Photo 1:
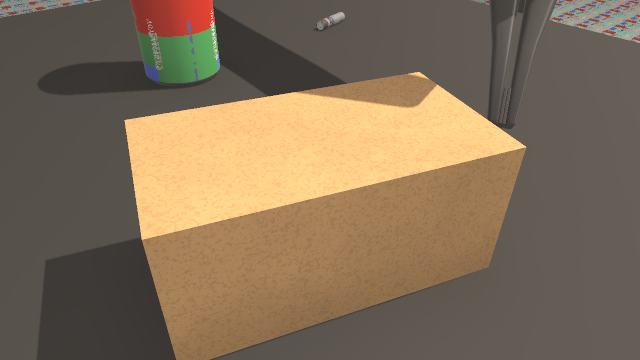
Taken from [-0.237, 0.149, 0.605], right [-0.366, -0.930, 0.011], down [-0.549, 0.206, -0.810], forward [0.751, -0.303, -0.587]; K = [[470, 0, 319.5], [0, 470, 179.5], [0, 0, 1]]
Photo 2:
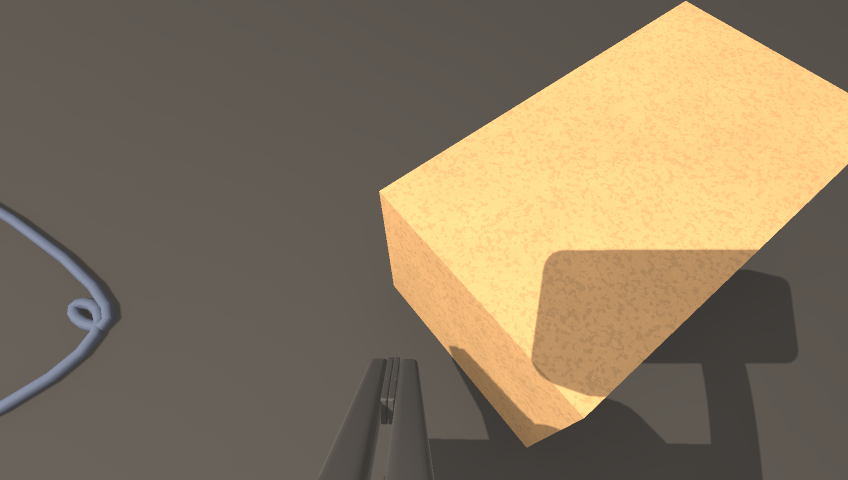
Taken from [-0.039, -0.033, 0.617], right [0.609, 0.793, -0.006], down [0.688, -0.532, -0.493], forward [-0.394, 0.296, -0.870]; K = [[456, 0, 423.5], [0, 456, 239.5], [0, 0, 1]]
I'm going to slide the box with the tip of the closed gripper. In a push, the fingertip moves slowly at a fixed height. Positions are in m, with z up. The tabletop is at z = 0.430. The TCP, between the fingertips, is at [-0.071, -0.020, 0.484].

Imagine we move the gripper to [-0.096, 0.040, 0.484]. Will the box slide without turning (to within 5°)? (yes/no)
no

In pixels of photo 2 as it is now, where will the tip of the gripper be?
[490, 205]

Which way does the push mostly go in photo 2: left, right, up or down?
up
